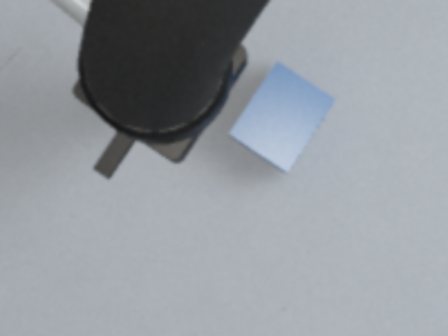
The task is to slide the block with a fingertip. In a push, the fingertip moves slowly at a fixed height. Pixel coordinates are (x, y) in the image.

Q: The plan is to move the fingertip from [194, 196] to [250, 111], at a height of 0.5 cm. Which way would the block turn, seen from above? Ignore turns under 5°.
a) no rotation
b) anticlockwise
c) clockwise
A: c

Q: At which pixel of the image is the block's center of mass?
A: [282, 117]

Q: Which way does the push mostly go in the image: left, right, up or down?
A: up
